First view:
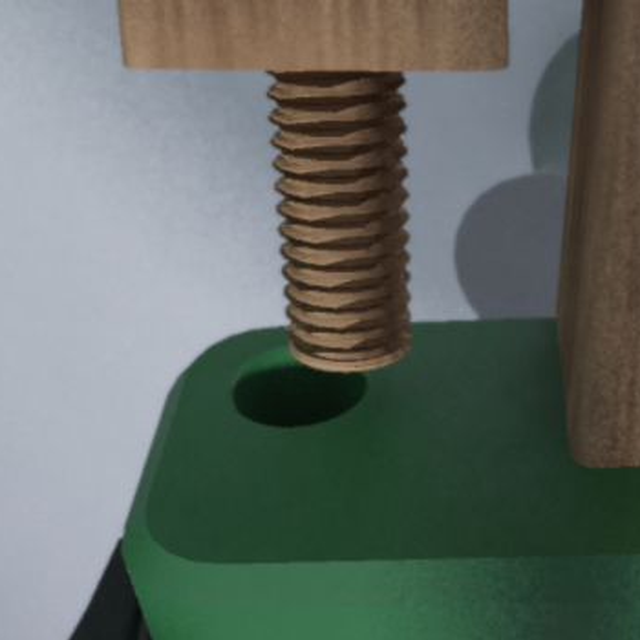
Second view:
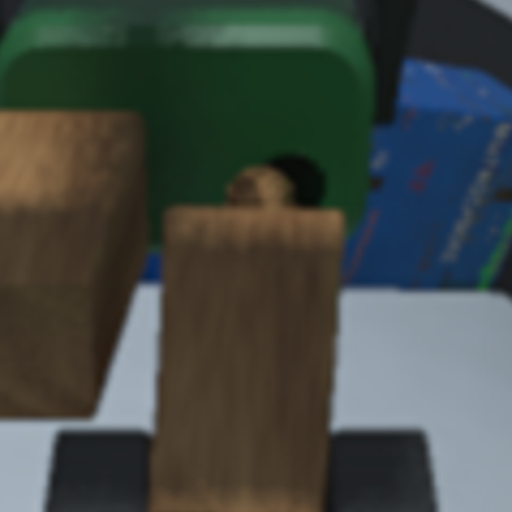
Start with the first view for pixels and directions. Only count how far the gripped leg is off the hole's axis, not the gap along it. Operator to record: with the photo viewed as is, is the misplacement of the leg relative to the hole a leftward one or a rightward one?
Rightward

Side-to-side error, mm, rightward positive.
4.5 mm

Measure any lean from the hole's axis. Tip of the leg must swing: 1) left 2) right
2

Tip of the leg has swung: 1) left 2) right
1

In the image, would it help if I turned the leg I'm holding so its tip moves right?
Yes

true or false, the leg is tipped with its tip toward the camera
true

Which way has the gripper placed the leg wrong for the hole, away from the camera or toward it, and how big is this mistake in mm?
Toward the camera, 0.9 mm.
